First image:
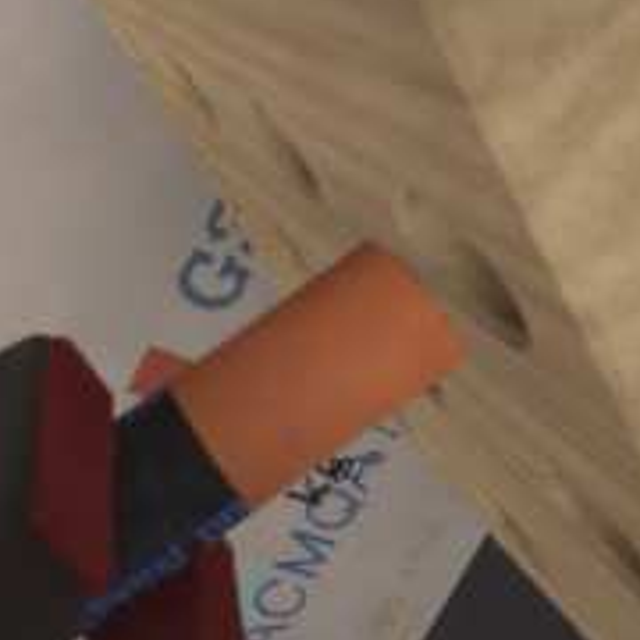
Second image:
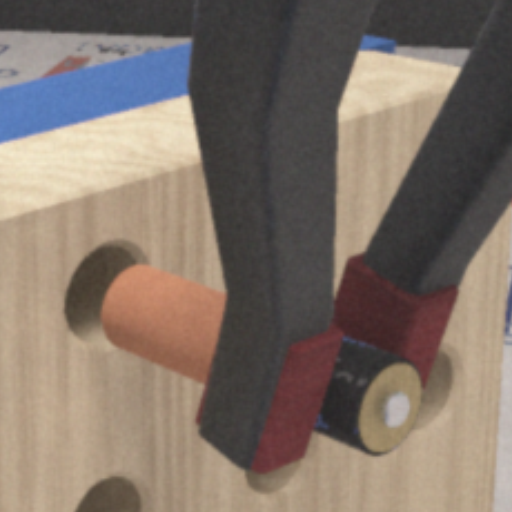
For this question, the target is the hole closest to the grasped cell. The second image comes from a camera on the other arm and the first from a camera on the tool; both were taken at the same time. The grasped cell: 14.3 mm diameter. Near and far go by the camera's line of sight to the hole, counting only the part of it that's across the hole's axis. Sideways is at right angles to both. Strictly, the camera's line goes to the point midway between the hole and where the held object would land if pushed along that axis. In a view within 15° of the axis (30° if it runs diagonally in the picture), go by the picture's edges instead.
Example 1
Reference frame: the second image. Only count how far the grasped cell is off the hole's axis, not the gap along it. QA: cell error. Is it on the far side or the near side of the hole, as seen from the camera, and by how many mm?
Far side, 0.8 mm
